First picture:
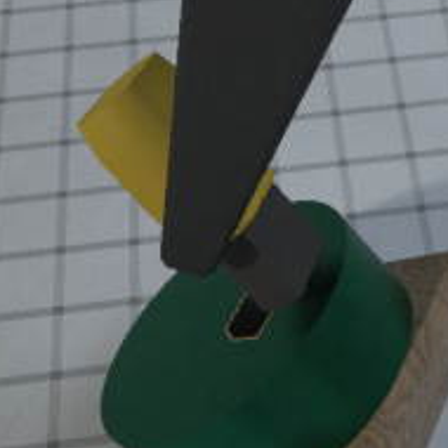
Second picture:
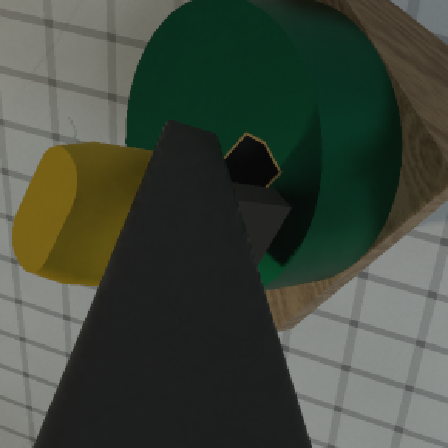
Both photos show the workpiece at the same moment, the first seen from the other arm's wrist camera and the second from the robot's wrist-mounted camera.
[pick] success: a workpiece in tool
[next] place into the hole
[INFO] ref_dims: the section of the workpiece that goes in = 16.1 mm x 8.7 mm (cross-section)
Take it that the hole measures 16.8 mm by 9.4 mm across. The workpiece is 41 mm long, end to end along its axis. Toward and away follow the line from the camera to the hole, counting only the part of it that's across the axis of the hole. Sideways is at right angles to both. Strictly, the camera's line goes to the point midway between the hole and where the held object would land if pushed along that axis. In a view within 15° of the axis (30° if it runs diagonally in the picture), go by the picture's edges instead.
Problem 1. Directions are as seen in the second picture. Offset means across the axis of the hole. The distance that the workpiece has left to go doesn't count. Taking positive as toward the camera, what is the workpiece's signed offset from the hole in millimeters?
+5.1 mm

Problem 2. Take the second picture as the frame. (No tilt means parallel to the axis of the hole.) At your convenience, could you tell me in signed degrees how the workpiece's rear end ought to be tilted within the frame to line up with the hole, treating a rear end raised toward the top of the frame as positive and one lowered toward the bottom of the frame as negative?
-10°

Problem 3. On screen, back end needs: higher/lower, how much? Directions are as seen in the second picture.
Lower, 10°

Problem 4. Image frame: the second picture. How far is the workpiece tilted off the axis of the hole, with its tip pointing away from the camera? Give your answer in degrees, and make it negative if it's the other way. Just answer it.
2

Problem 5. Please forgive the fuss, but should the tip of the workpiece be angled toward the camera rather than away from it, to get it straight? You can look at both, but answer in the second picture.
Yes

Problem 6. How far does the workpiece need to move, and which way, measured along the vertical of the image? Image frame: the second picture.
9.3 mm toward the top

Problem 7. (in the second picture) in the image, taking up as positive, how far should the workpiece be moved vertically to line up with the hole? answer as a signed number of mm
+9.3 mm

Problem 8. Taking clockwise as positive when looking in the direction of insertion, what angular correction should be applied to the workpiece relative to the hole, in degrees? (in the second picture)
21°

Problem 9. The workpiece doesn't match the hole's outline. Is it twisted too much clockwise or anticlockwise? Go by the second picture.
anticlockwise
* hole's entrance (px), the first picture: (261, 298)
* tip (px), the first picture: (294, 280)
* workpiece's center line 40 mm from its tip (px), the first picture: (120, 91)
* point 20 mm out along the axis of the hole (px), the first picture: (181, 218)
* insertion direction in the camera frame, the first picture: [0.57, 0.67, 0.48]
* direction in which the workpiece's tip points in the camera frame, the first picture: [0.61, 0.73, 0.31]
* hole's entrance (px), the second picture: (240, 177)
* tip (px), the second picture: (254, 231)
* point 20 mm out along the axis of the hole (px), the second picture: (145, 186)
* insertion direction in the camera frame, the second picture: [0.81, -0.07, 0.58]
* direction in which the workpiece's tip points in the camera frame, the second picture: [0.79, 0.11, 0.60]
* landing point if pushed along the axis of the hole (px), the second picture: (267, 230)
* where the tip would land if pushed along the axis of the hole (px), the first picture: (304, 291)
